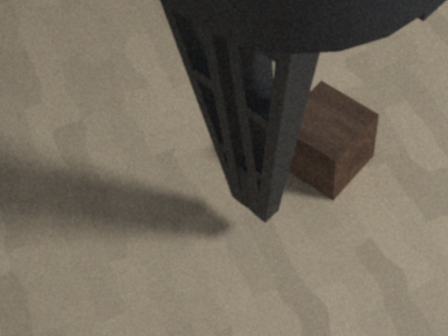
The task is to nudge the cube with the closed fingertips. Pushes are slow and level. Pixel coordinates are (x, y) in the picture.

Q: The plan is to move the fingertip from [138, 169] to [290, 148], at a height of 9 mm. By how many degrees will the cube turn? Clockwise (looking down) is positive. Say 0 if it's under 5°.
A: 0
